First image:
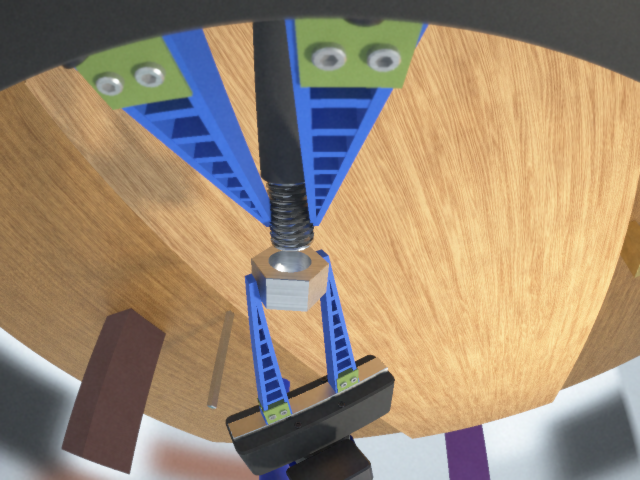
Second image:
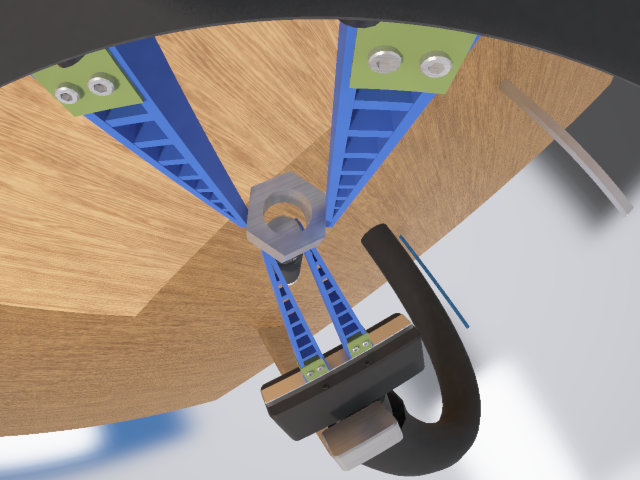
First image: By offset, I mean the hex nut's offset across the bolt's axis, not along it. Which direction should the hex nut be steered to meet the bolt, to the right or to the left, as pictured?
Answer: It should be steered to the right.

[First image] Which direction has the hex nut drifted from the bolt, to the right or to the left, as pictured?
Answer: It has drifted to the left.

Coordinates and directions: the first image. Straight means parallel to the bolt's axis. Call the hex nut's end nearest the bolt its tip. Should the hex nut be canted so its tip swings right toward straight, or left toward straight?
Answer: Left

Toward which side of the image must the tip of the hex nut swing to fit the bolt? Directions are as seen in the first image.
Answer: Left

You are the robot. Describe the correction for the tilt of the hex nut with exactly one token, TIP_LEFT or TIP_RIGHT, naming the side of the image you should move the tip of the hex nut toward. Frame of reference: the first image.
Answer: TIP_LEFT

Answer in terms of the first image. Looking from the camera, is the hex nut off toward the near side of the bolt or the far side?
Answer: Far side

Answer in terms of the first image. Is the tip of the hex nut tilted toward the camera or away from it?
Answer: away

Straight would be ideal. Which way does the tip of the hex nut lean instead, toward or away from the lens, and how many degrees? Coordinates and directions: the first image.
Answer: Away from the lens, 2°

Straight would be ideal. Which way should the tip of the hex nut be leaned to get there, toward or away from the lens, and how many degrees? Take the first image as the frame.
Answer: Toward the lens, 2°
